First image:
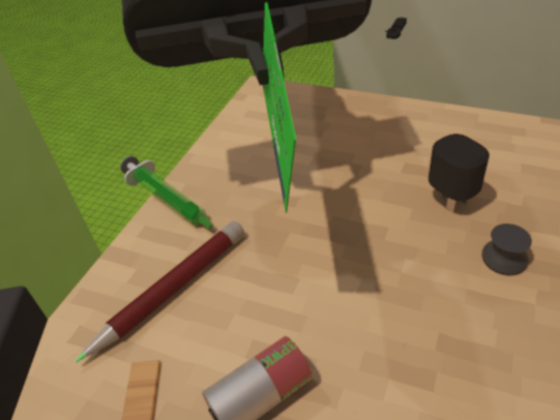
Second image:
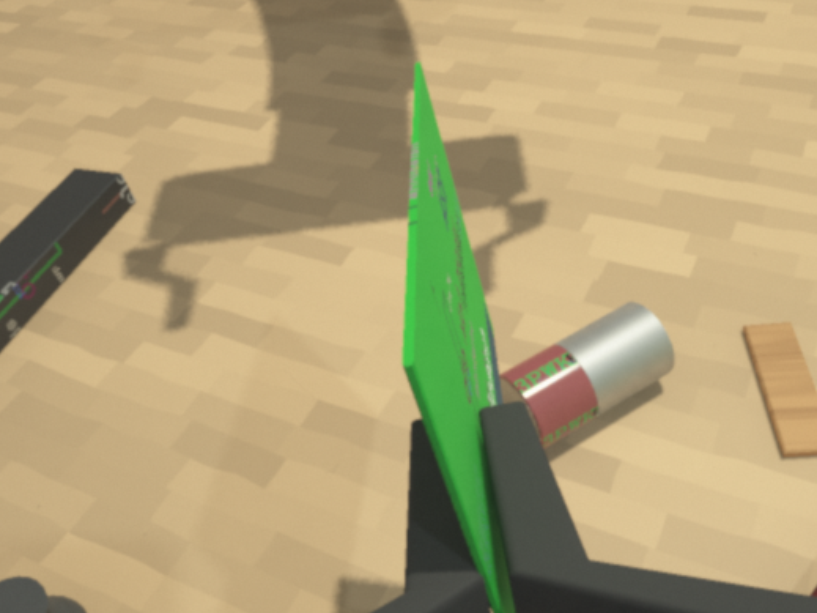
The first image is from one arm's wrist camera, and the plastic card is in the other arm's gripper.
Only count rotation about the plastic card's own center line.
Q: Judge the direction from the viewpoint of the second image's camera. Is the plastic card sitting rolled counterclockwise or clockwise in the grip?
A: counterclockwise
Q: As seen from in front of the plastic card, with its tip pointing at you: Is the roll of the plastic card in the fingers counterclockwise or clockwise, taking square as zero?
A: clockwise
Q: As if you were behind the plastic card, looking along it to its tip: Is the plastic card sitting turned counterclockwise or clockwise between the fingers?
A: counterclockwise
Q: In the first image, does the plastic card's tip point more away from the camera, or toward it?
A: toward
